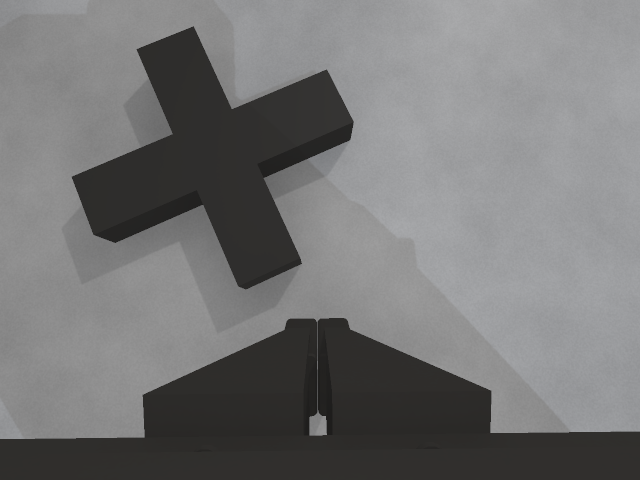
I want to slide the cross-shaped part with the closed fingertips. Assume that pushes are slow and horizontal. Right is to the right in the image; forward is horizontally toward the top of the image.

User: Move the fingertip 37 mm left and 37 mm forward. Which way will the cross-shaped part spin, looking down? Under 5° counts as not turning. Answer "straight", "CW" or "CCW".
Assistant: CW
